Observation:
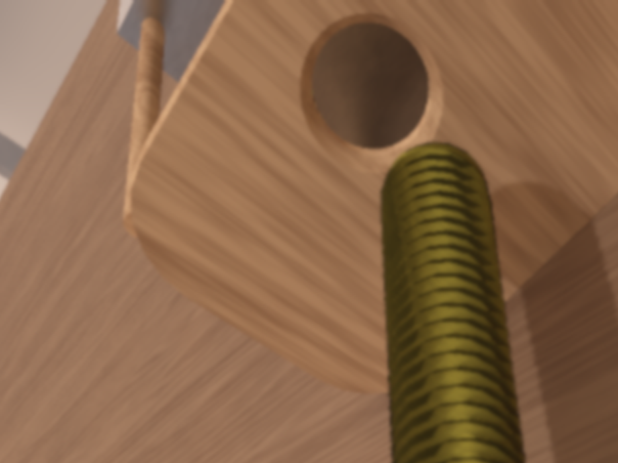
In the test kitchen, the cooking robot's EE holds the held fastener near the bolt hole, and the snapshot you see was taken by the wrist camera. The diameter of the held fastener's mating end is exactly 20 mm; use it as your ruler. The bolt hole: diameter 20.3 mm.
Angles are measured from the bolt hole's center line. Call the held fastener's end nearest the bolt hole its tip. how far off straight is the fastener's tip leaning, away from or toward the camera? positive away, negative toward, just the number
+1.9°

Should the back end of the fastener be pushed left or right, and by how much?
Right, 2.0°

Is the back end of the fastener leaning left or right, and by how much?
Left, 2.0°

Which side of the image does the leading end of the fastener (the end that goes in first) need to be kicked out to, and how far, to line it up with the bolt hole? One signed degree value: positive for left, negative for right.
2.0°

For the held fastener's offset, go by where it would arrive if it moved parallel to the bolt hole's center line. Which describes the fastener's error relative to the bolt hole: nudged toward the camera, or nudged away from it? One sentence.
It's nudged away from the camera.

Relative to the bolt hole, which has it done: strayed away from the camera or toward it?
away

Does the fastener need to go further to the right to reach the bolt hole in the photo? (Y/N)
N

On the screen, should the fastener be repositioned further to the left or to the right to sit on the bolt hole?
It should be repositioned further to the left.
